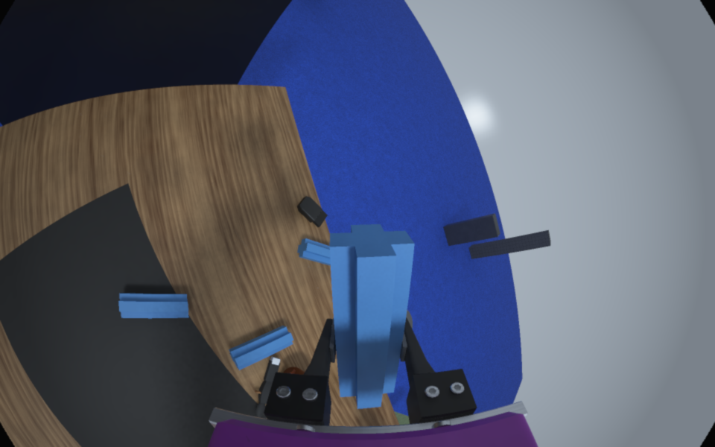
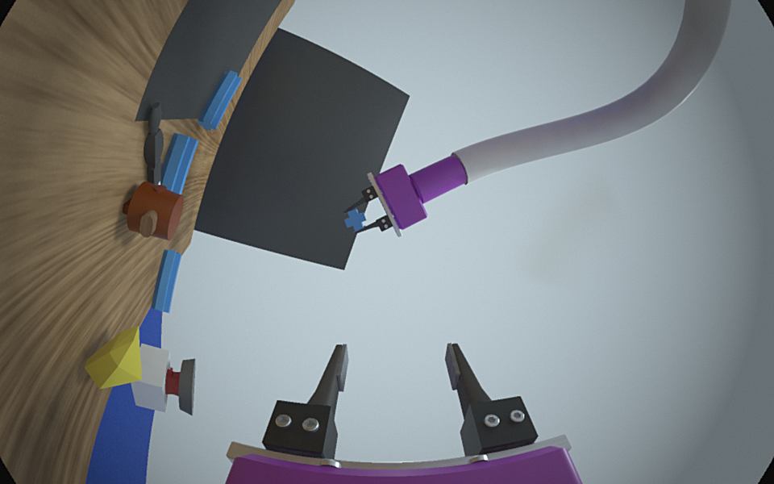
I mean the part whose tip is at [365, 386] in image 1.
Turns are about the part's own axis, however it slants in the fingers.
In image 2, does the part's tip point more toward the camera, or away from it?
toward
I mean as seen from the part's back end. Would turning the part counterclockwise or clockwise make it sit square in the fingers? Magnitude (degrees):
5° clockwise
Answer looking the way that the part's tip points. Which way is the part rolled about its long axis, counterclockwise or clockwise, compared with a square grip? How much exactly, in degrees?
5° counterclockwise
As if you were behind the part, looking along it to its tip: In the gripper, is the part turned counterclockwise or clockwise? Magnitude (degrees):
5° counterclockwise
